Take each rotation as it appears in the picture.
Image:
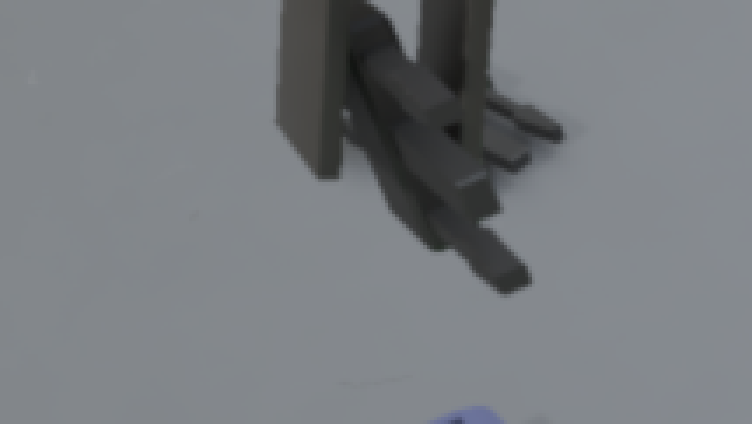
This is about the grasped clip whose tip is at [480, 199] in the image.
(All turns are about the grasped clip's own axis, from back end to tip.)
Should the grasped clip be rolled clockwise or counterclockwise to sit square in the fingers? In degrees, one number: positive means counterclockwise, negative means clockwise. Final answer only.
-25
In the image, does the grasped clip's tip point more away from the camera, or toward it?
toward
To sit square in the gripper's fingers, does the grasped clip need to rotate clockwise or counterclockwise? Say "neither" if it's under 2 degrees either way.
clockwise
